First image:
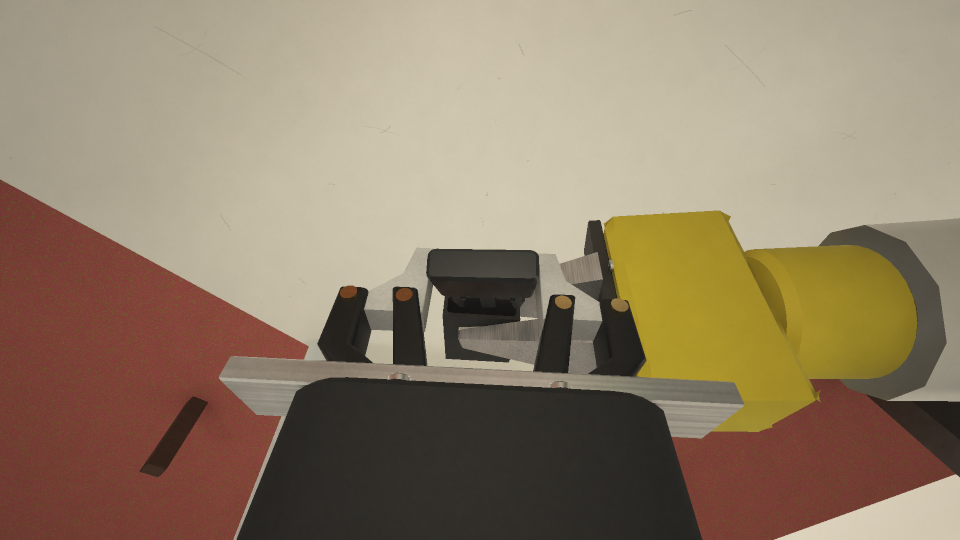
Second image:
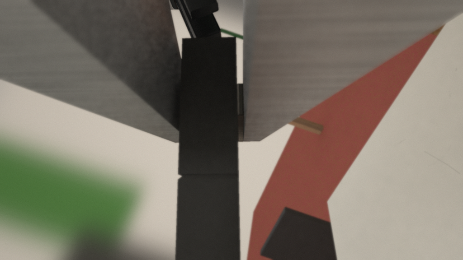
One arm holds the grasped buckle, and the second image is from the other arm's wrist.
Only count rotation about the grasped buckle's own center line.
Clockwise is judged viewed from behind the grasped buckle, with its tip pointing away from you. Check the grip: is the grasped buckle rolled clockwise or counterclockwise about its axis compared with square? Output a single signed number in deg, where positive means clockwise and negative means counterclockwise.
-1
